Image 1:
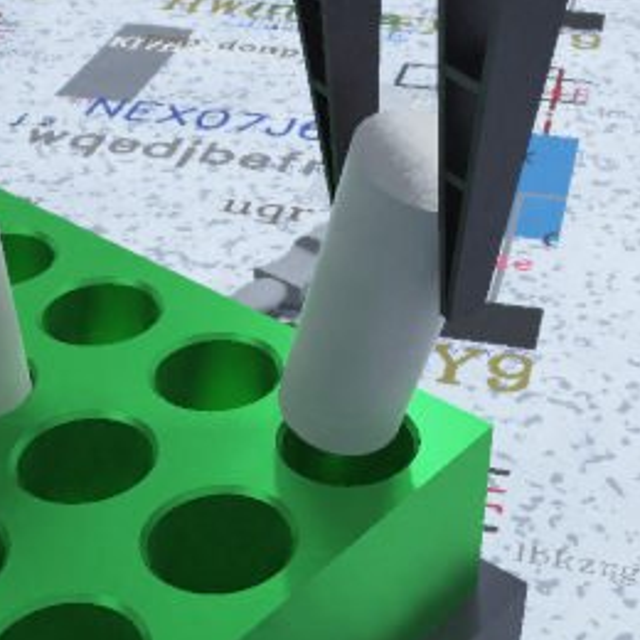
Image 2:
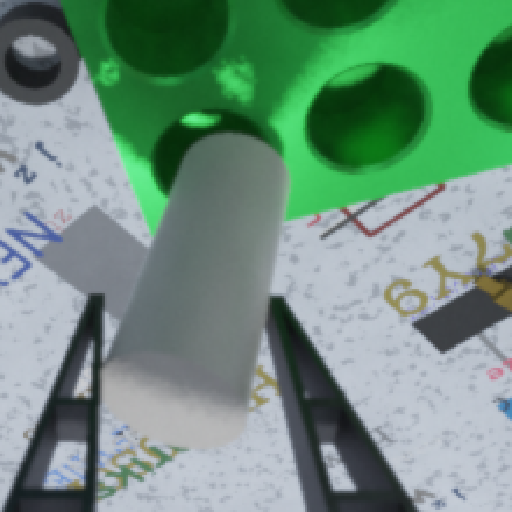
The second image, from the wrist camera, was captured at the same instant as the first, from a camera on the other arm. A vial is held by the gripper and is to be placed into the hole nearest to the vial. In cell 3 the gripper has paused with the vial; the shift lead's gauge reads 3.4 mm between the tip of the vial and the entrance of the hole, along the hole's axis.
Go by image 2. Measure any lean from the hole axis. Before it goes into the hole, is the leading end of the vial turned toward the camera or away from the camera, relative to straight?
toward

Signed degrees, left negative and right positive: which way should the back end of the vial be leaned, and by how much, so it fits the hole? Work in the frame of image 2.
+17.6°

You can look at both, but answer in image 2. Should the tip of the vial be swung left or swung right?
It should be swung left.

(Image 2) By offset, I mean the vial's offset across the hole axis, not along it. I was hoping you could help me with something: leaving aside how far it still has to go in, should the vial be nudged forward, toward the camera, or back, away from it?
forward

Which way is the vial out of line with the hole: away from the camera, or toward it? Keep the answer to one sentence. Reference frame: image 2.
It is out of line away from the camera.

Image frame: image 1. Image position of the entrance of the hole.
(348, 438)

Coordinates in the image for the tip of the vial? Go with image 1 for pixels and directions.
(338, 408)

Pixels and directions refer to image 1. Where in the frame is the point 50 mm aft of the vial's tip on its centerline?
(411, 205)

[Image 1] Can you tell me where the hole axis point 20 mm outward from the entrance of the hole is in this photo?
(347, 351)

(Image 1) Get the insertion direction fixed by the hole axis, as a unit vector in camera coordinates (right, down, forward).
[-0.01, 0.75, 0.66]

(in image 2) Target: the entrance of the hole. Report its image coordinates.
(211, 163)

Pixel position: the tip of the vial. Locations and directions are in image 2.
(235, 175)

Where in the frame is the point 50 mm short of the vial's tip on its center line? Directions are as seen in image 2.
(183, 356)

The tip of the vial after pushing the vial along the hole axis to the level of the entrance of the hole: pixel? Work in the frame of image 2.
(233, 167)

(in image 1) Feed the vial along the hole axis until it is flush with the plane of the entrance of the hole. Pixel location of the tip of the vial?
(338, 422)

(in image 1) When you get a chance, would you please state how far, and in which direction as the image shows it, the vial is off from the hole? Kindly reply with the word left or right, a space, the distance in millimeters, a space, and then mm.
left 1.7 mm

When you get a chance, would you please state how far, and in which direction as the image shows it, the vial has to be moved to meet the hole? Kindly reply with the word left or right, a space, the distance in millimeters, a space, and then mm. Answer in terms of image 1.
right 1.7 mm
